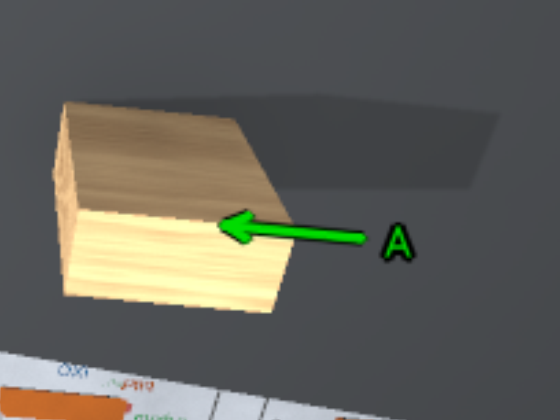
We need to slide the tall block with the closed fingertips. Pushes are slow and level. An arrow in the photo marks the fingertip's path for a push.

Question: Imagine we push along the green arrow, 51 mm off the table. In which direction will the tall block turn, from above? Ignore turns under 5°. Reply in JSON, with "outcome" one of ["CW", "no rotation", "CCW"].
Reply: {"outcome": "no rotation"}
